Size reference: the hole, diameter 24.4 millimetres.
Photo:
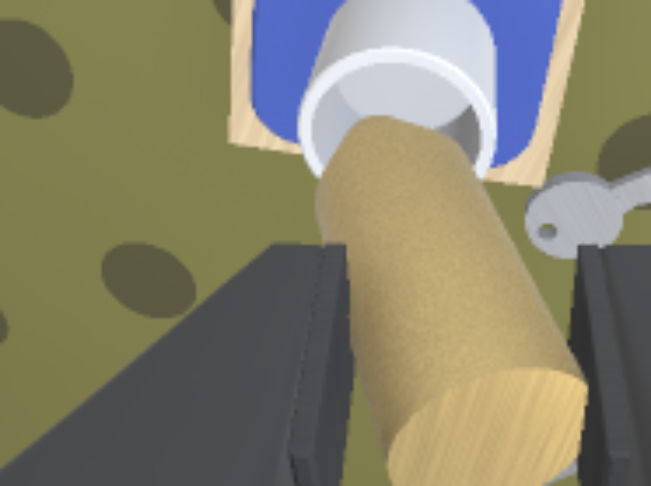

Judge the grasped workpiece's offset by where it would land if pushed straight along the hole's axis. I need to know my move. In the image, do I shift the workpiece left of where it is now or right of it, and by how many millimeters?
Right of it, 3 mm
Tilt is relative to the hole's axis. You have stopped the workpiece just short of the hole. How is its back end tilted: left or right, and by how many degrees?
Right, 18°
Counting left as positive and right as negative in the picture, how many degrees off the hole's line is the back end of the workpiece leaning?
-18°
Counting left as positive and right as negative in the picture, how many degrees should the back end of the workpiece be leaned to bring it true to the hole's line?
18°
